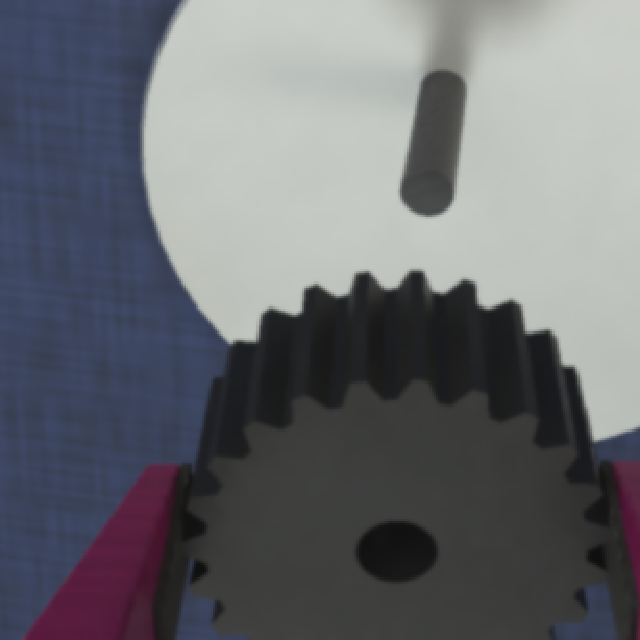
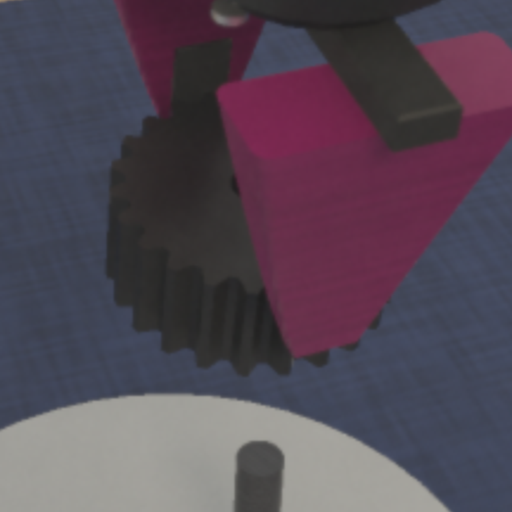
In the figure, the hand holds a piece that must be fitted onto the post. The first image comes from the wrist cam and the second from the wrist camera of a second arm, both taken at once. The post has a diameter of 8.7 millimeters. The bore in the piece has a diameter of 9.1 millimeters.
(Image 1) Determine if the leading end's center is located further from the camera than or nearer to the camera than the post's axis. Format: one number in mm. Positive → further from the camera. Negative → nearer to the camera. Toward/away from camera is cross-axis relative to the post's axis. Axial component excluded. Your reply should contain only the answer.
3.9
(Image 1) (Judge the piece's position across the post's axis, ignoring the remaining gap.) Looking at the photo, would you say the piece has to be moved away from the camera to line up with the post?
No
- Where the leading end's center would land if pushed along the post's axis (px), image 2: (240, 465)
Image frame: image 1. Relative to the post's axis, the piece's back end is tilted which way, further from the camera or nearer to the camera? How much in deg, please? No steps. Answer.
1° nearer
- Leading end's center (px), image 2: (249, 265)
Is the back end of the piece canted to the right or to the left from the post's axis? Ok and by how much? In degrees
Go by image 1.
7° right
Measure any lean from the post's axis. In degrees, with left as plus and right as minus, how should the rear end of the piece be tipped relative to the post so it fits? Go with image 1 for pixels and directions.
+7°
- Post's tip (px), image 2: (260, 457)
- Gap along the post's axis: 45.2 mm
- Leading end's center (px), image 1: (396, 428)
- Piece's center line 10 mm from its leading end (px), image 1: (396, 492)
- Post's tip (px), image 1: (427, 193)
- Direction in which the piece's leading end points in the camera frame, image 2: [-0.08, 0.81, 0.59]
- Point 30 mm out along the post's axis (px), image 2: (266, 329)
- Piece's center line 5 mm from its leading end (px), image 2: (252, 243)
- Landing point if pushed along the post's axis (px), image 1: (429, 214)
